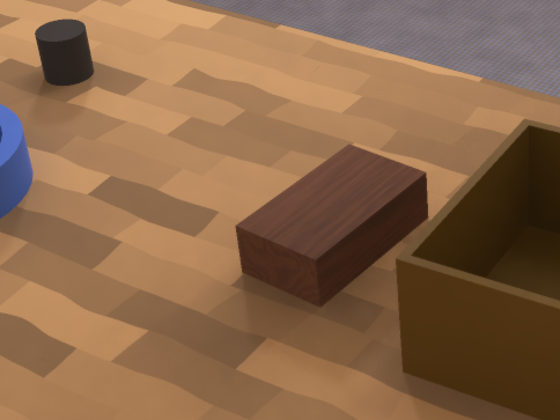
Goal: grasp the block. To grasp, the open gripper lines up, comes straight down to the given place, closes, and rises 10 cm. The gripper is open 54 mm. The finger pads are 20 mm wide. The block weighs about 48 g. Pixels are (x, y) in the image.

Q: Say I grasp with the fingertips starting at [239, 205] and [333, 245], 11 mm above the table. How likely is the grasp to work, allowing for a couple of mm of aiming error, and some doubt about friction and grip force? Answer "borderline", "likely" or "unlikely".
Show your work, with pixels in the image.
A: Way in: a finger hits the block at [346, 208].
Answer: unlikely
